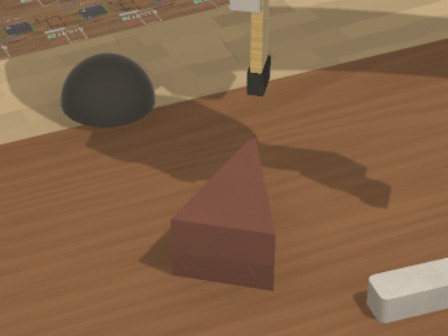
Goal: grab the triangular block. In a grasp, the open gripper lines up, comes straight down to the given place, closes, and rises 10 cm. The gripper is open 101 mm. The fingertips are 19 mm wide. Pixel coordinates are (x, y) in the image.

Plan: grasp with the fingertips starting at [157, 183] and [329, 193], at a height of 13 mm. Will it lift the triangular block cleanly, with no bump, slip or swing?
Yes.
